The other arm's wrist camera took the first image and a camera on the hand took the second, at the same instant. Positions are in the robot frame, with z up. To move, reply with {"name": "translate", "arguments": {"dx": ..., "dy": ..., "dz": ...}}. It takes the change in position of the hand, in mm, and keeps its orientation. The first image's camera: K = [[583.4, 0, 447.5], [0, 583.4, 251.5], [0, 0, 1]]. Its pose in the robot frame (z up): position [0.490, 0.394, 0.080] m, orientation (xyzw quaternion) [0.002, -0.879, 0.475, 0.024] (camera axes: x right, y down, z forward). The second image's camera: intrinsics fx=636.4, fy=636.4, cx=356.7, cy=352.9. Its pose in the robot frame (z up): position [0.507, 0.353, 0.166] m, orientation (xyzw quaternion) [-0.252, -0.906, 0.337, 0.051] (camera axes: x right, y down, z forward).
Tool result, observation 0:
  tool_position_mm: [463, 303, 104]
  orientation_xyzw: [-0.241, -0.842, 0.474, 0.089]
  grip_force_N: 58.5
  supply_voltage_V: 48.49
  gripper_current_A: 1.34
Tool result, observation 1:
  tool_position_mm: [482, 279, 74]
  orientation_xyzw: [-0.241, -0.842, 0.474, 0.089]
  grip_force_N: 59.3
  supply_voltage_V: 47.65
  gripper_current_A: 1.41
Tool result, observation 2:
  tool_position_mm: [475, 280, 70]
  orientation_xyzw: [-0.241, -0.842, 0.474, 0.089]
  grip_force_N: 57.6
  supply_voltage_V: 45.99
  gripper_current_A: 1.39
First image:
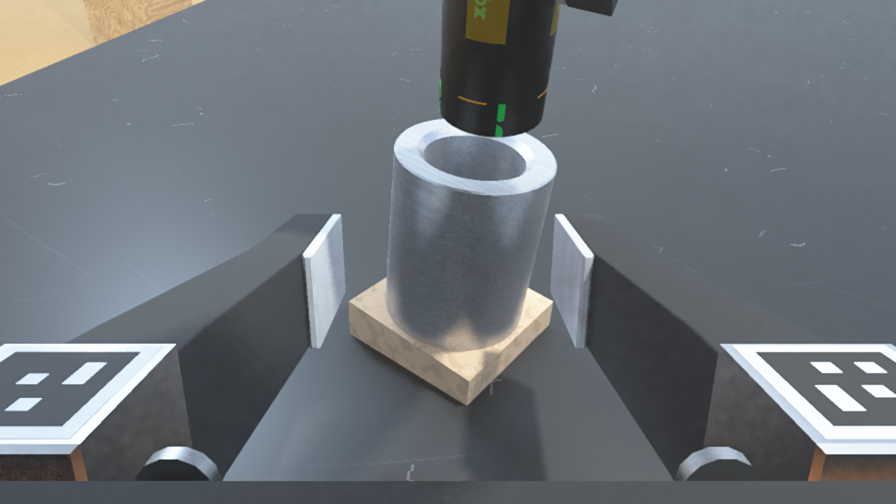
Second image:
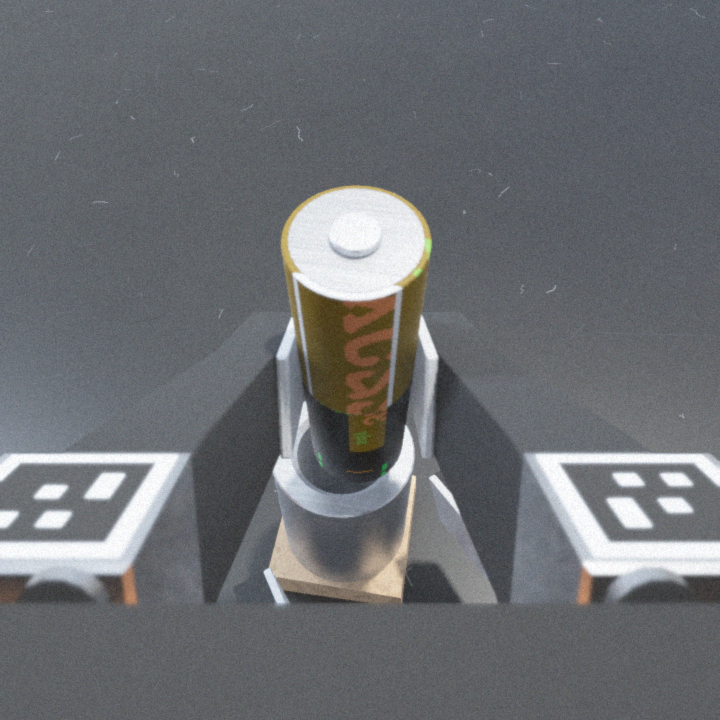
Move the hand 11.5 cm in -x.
{"name": "translate", "arguments": {"dx": -115, "dy": 0, "dz": 0}}
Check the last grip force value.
57.6 N
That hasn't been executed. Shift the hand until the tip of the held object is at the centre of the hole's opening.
{"name": "translate", "arguments": {"dx": 2, "dy": -7, "dz": -12}}
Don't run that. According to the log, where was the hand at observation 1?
[482, 279, 74]
